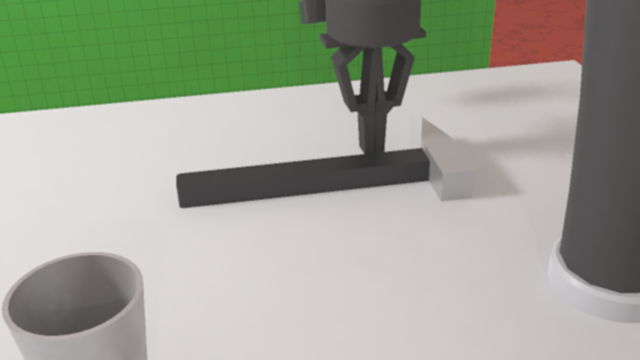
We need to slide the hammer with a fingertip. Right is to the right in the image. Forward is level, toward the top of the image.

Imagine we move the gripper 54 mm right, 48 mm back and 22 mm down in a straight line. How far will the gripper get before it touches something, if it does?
About 18 mm
